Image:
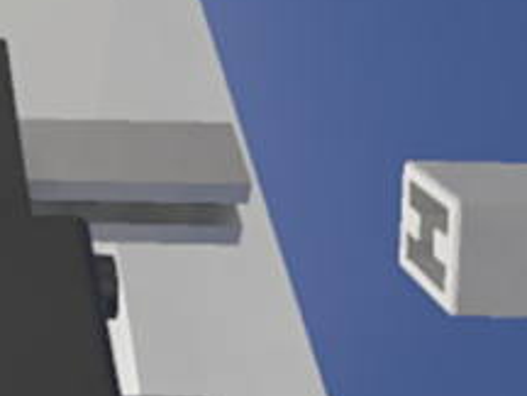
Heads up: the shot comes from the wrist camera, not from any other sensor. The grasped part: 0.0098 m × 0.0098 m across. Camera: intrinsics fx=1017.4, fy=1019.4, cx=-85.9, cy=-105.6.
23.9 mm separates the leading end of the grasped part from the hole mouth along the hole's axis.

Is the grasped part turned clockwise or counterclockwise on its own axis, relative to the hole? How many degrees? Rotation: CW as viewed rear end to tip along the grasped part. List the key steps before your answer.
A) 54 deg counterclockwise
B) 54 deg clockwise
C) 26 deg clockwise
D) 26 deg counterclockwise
Across its tip, its midline runs from (225, 152) to (245, 215)
Matched to the hole, that would run from (224, 168) to (247, 198)
So it's rolled about 26° clockwise
=> C
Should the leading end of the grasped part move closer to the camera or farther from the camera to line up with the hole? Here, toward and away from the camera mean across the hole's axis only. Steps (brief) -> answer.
Tip at (235, 182), hole at (426, 234)
Gap along the axis ≈ 23.9 mm
Pushed straight in, it lands at (443, 187)
Its miss has a component of 22.8 px closer to the camera
Scale that way ≈ 3.92 px/mm
Offset = 22.8 / 3.92 = 5.8 mm
=> farther
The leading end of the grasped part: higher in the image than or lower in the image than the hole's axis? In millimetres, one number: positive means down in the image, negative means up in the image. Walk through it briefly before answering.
Tip at (235, 182), hole at (426, 234)
Gap along the axis ≈ 23.9 mm
Pushed straight in, it lands at (443, 187)
Its miss has a component of 47.6 px up in the image
Scale that way ≈ 8.95 px/mm
Offset = 47.6 / 8.95 = 5.3 mm
=> -5.3
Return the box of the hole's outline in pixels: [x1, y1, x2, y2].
[405, 178, 448, 294]
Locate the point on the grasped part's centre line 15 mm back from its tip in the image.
(106, 180)
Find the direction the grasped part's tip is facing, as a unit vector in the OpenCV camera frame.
[1.00, 0.01, -0.03]
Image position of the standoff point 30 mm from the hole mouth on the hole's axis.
(174, 228)
